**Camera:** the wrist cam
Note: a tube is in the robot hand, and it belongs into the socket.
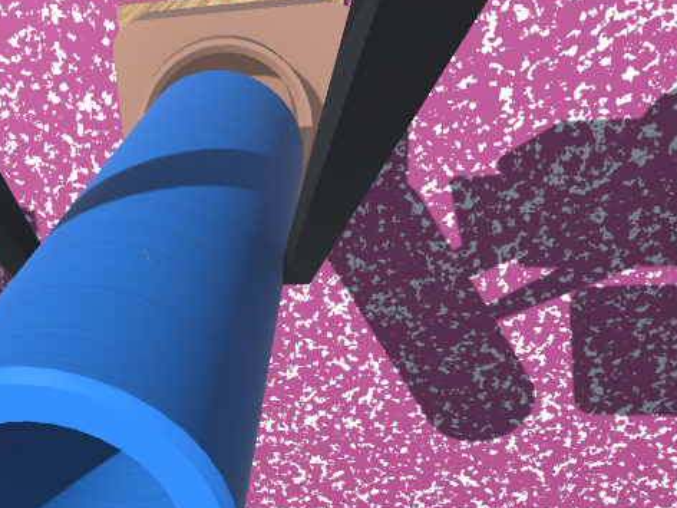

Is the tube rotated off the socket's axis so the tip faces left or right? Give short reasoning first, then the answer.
Tip at [220, 156]
50 mm back along its center line: [177, 253]
If it were straight, that would be at [223, 223]
The difference has a component of 46.6 px left
At about 5.83 px/mm, that's 46.6 / 5.83 = 8.0 mm
Its rear end leans asin(8.0 / 50) = 9° that way, so its tip points right
So: Right

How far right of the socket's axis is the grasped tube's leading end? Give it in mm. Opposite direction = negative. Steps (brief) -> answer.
Tip at [220, 156], socket at [224, 133]
Gap along the axis ≈ 38.0 mm
Pushed straight in, it lands at [218, 125]
Its miss has a component of 6.3 px left
Scale that way ≈ 3.66 px/mm
Offset = 6.3 / 3.66 = 1.7 mm
So: -1.7

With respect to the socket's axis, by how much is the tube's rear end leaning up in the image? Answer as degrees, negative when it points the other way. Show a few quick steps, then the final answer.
Tip at [220, 156]
50 mm back along its center line: [177, 253]
If it were straight, that would be at [223, 223]
The difference has a component of 31.5 px down in the image
At about 5.61 px/mm, that's 31.5 / 5.61 = 5.6 mm
Its rear end leans asin(5.6 / 50) = 6° that way, so its tip points up in the image
So: -6

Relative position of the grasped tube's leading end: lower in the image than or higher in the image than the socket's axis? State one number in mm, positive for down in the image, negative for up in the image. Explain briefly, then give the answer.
Tip at [220, 156], socket at [224, 133]
Gap along the axis ≈ 38.0 mm
Pushed straight in, it lands at [218, 125]
Its miss has a component of 7.7 px up in the image
Scale that way ≈ 3.76 px/mm
Offset = 7.7 / 3.76 = 2.0 mm
So: -2.0
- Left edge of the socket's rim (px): [150, 133]
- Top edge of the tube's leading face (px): [219, 70]
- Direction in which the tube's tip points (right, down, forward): [0.17, -0.56, 0.81]
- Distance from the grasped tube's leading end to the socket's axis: 2.7 mm
